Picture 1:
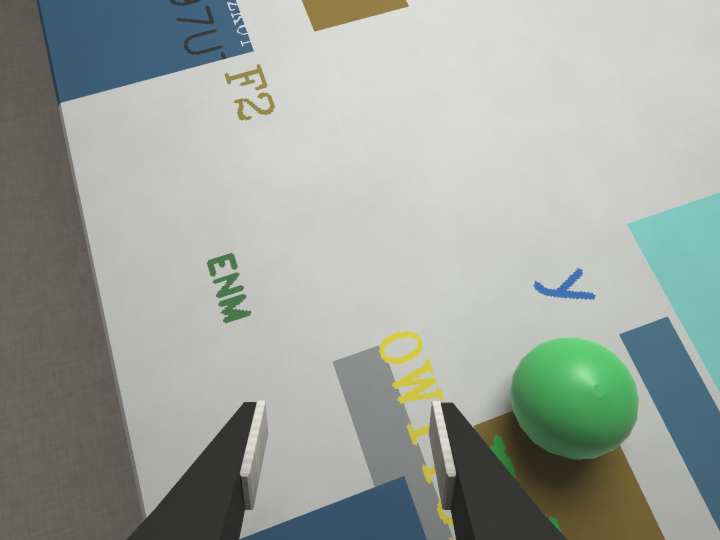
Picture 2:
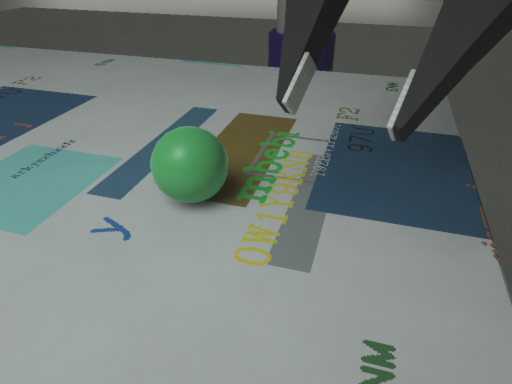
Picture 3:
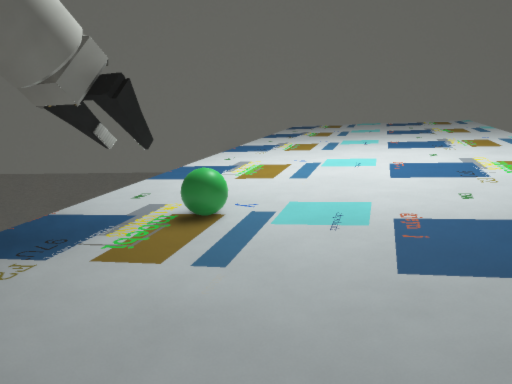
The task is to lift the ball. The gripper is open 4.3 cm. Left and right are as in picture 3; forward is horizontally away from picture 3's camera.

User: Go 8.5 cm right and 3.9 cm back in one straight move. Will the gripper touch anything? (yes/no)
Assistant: no
